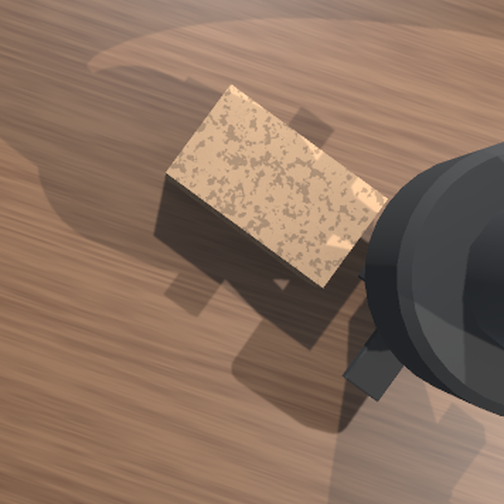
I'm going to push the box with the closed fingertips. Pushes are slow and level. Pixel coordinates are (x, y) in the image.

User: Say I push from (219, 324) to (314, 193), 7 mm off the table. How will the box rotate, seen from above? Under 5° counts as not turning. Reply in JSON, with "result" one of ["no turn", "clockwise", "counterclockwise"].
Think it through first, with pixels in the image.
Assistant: In the image, it goes mostly up.
The center of mass is at (272, 188).
The push's line passes right of the center of mass.
Pushing up, right of the center of mass, turns it counterclockwise.
Answer: {"result": "counterclockwise"}
